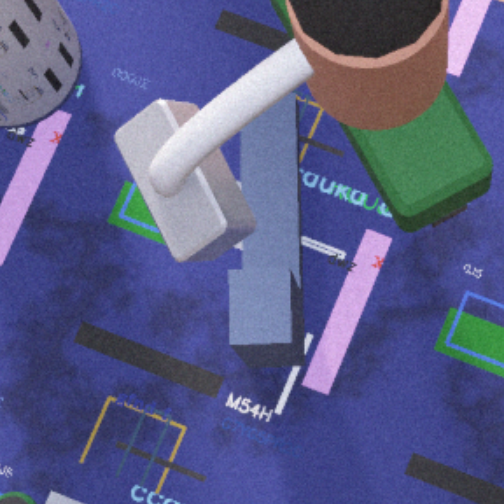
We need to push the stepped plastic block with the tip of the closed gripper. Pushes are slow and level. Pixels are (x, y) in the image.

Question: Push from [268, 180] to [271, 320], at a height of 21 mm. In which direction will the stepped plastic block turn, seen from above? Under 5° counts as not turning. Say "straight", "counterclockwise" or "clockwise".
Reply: straight
